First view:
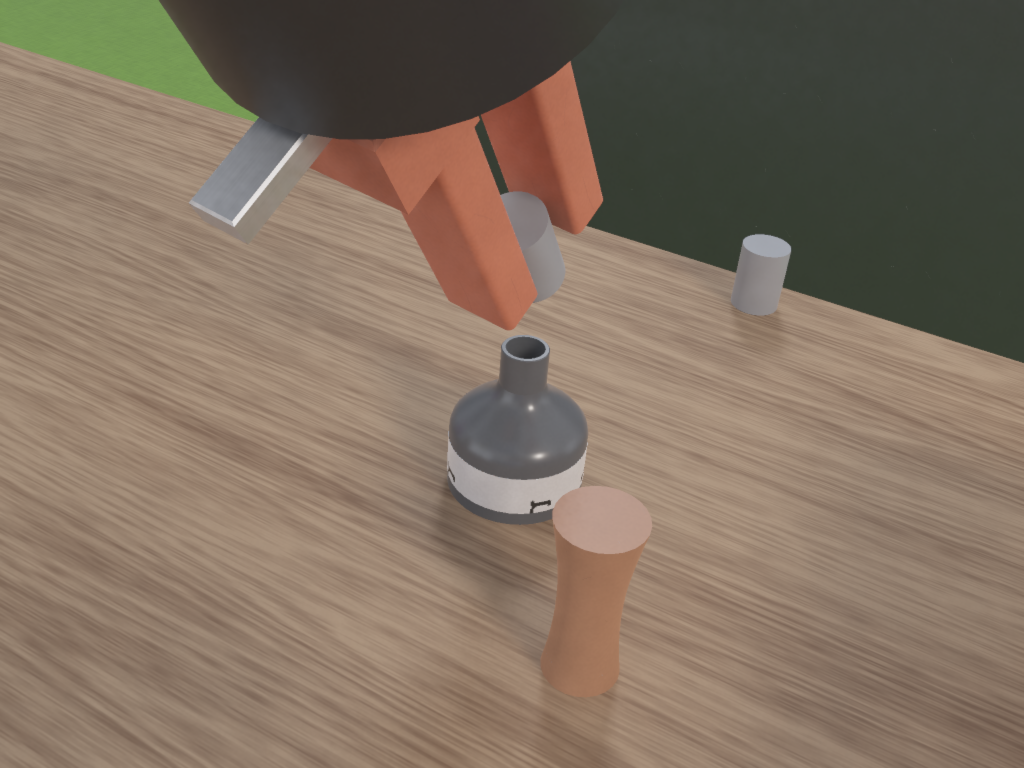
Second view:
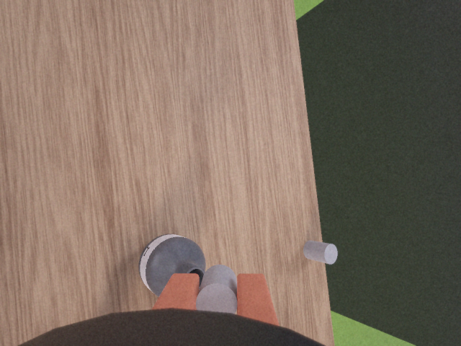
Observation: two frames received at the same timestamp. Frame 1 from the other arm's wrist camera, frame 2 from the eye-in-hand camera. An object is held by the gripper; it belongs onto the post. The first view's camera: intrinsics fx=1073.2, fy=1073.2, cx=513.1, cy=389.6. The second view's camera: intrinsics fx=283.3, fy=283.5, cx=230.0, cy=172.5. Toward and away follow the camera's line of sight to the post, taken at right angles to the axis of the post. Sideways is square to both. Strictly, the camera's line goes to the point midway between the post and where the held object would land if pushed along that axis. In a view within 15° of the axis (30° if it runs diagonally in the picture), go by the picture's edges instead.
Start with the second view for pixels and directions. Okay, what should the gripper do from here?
Tilt the object's back end 21 deg toward the top of the picture and 26 deg away from the viewer, pivoting on its leading end. Shift the object 4.4 mm toward the bottom of the picture and 2.0 mm toward the viewer. Then guide it straight on.
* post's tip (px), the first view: (525, 347)
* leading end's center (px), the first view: (532, 274)
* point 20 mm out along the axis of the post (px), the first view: (531, 280)
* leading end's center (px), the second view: (219, 281)
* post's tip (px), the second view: (195, 278)
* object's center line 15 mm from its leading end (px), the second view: (217, 294)
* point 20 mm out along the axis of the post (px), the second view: (213, 289)
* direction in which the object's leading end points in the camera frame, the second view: [0.01, 0.00, 1.00]
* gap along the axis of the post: 18.9 mm
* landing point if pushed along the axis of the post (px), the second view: (202, 272)
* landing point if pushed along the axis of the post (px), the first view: (526, 337)
